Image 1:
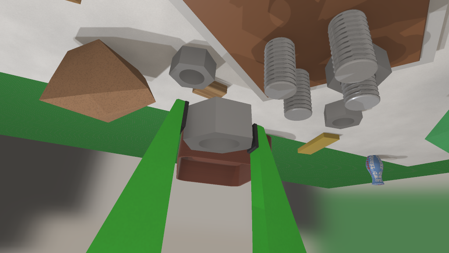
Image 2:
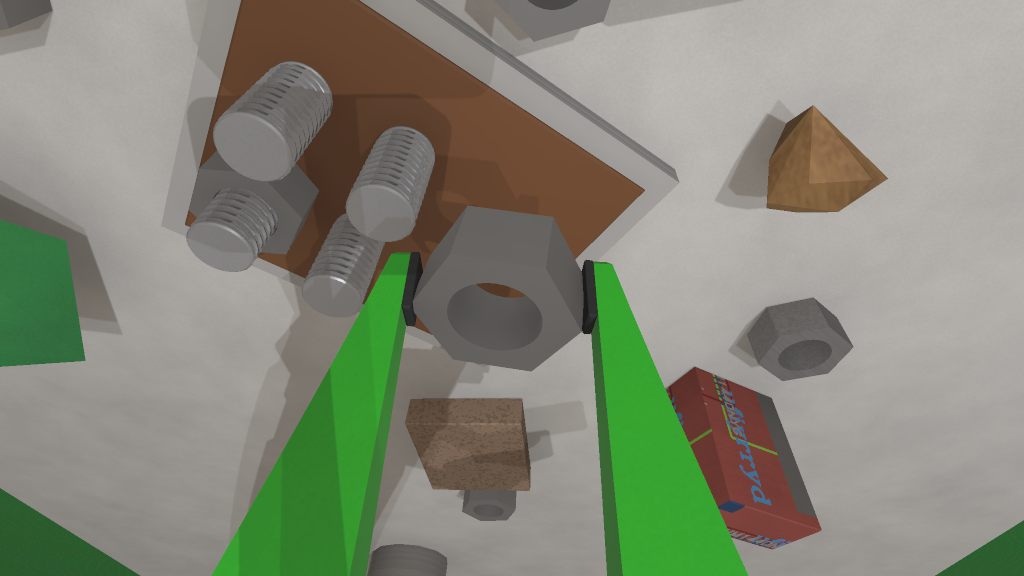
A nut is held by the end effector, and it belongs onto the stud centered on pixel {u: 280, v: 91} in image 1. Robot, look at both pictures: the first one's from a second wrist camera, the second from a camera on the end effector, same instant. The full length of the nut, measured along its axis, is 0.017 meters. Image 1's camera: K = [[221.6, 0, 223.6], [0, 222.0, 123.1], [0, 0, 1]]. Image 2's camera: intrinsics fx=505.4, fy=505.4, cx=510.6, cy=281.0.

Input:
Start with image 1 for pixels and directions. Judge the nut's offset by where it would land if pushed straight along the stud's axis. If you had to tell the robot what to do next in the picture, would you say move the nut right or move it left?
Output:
I'd say move it right.
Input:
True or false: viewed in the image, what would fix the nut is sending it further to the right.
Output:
True
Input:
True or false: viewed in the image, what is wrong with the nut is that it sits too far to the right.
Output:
False
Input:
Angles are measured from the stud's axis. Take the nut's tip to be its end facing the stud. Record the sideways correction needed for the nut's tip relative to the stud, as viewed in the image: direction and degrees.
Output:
Right, 4.4°
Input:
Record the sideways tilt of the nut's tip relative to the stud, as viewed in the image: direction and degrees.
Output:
Left, 4.4°
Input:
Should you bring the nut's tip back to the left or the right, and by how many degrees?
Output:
The right, 4.4°
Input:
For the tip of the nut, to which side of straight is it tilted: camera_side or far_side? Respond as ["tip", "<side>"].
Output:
["tip", "camera_side"]
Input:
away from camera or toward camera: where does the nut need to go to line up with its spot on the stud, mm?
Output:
away from camera, 14.5 mm
